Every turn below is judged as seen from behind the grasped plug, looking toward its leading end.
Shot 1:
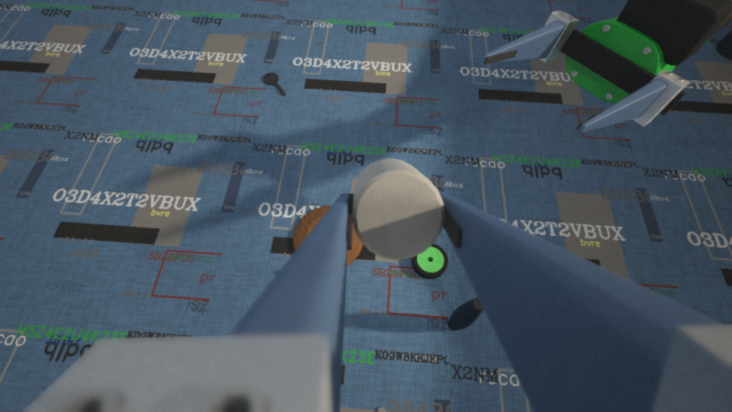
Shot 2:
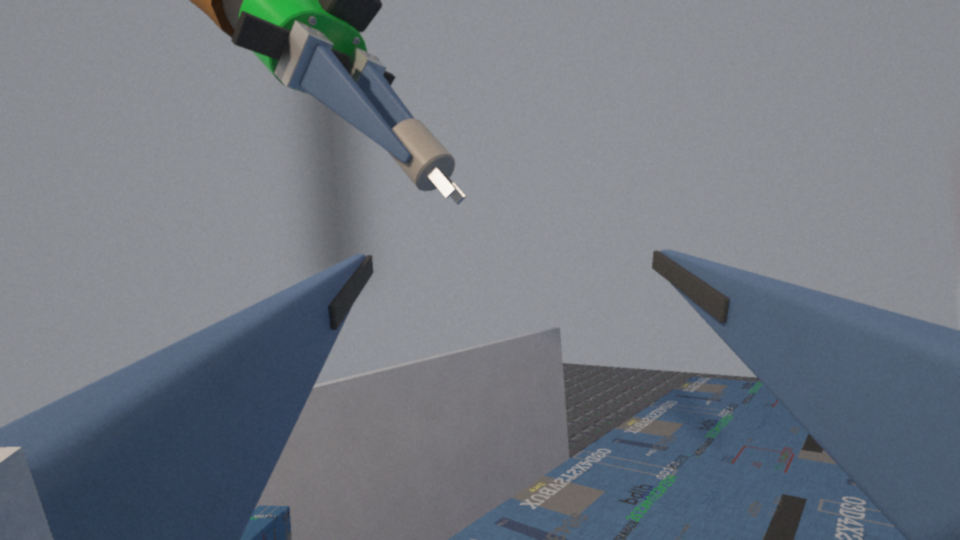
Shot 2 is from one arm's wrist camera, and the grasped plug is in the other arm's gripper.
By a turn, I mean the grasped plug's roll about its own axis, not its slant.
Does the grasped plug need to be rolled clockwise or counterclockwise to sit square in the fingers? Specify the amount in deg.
clockwise, 15 degrees

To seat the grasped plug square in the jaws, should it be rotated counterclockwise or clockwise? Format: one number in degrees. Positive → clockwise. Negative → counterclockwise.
15
